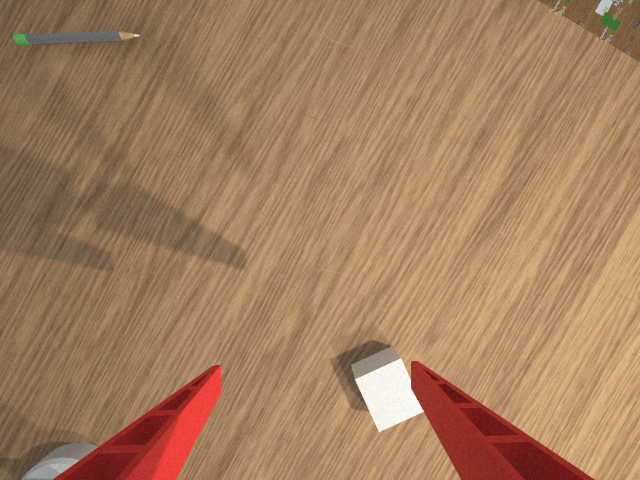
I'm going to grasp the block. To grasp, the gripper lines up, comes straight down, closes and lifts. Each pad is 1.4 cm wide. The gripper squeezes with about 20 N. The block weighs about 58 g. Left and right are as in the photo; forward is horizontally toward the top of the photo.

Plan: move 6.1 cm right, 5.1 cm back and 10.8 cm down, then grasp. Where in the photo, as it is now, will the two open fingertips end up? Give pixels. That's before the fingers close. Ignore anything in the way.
[327, 366] and [431, 364]

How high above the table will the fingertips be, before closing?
1.5 cm

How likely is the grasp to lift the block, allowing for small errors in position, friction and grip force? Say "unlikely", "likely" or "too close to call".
too close to call

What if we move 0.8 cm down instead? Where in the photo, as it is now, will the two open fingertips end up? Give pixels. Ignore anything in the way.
[226, 370] and [405, 366]

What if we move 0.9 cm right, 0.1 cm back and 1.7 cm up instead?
[228, 402] and [444, 397]

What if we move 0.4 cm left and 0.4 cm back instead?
[212, 385] and [402, 381]

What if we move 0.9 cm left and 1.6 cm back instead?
[203, 409] and [393, 405]

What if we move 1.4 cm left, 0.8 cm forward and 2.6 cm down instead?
[213, 341] and [372, 338]

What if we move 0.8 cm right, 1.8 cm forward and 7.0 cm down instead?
[263, 306] and [388, 304]
